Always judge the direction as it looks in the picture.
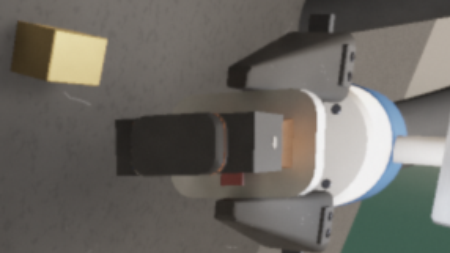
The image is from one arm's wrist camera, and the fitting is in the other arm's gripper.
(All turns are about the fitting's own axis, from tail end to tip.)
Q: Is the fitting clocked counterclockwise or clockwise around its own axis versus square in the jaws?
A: Counterclockwise
